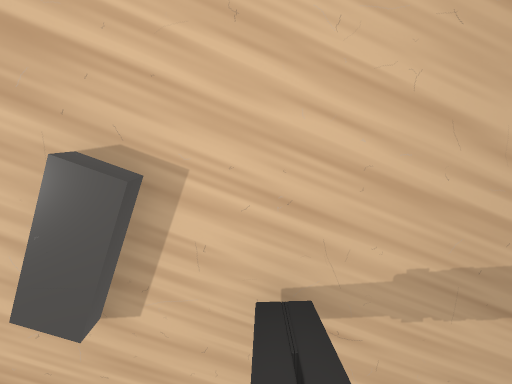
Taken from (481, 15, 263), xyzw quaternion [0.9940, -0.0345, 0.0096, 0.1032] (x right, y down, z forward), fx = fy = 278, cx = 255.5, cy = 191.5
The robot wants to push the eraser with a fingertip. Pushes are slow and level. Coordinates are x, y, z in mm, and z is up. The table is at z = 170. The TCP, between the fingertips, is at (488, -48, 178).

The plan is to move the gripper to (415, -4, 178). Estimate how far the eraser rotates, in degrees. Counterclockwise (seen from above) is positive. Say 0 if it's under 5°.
33
